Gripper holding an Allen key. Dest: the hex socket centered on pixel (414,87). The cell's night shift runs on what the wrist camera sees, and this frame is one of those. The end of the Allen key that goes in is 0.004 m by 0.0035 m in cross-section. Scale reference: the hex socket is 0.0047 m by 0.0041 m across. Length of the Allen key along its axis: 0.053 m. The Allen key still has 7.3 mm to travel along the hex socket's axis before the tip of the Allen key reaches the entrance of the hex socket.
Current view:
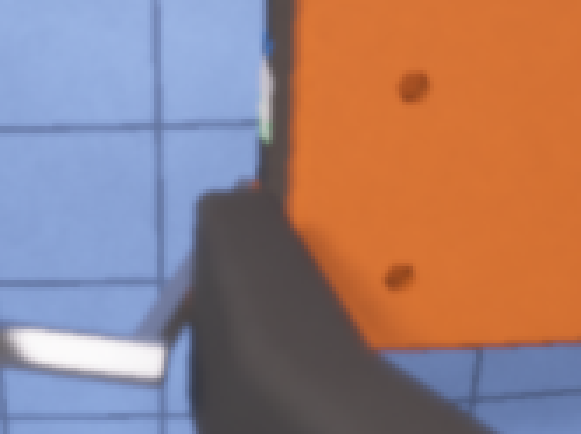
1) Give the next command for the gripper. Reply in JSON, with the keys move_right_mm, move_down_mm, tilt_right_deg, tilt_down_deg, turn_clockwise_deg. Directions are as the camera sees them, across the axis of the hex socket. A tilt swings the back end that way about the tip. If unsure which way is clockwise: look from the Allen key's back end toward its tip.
{"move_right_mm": 21.3, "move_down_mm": -11.0, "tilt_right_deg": 15, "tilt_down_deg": 2, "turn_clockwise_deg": 0}
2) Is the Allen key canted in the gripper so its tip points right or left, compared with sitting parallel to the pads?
Right
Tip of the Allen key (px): (247, 190)
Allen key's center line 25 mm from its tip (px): (205, 258)
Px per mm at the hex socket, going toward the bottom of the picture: 7.9
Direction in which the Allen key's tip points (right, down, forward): [0.31, -0.15, 0.94]
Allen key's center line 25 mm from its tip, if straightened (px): (271, 268)
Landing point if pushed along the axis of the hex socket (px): (241, 172)
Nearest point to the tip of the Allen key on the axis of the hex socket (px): (428, 101)
